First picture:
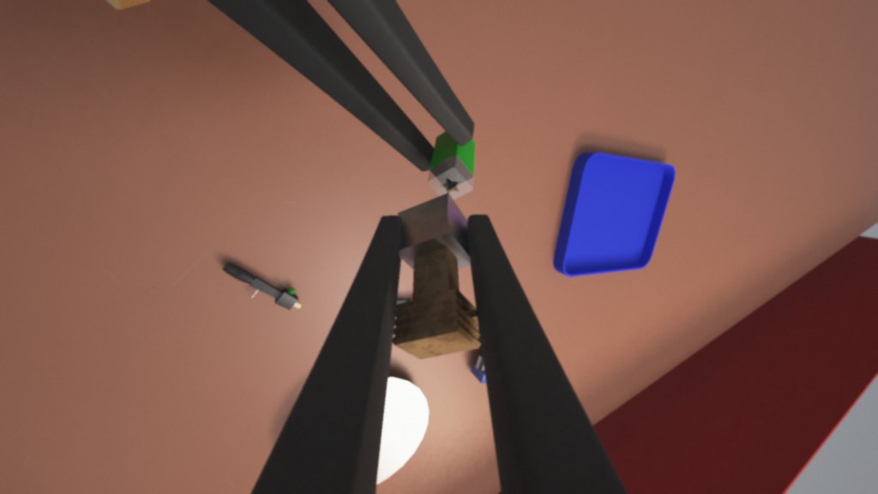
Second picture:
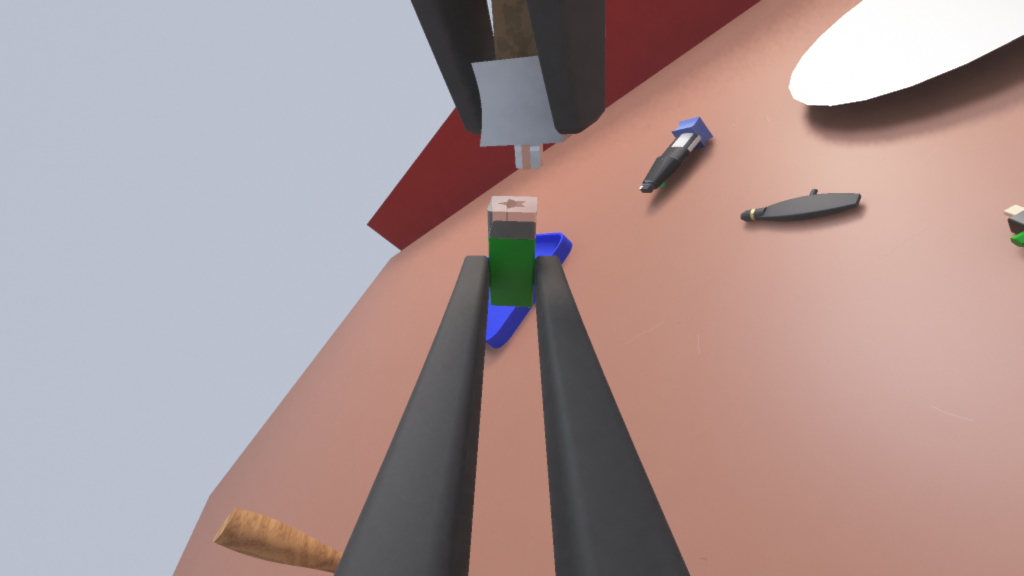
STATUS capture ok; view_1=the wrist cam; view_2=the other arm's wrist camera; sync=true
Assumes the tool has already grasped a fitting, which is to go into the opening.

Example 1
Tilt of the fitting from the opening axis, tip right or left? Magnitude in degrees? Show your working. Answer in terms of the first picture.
Tip at (435, 206)
30 mm back along its center line: (436, 283)
If it were straight, that would be at (423, 282)
The difference has a component of 13.2 px right
At about 3.62 px/mm, that's 13.2 / 3.62 = 3.6 mm
Its rear end leans asin(3.6 / 30) = 7° that way, so its tip points left
Answer: 7° left
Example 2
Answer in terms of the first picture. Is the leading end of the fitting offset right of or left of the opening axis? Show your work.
Tip at (435, 206), opening at (450, 186)
Gap along the axis ≈ 9.5 mm
Pushed straight in, it lands at (438, 187)
Its miss has a component of 11.8 px left
Scale that way ≈ 2.84 px/mm
Offset = 11.8 / 2.84 = 4.2 mm
Answer: Left
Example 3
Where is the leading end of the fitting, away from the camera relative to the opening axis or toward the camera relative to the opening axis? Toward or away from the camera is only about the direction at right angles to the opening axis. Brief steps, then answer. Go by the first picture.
The first picture: tip at (435, 206), opening at (450, 186)
The second picture: tip at (530, 167), opening at (513, 203)
Let g be the gap along the axis, d the offset away from the first picture's camera, and s the offset to the right in the first picture
s ≈ -4.2 mm
In the first picture it looks 7.2 mm out along the axis: 0.65 g + 0.76 d + 0.02 s = 7.2
In the second picture it looks 8.3 mm out along the axis: 0.94 g + 0.22 d + 0.24 s = 8.3
Solving: g = 9.6 mm, d = 1.4 mm
Answer: Away
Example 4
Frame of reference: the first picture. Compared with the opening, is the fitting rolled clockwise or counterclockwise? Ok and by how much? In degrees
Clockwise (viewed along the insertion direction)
10° clockwise
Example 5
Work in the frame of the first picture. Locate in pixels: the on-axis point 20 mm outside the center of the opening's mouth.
(445, 228)
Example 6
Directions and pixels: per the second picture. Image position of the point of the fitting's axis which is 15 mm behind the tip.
(526, 96)
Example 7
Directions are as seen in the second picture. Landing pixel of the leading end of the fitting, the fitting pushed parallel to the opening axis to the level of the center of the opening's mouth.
(528, 206)
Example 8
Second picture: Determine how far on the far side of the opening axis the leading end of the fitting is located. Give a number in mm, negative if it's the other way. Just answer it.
-2.0
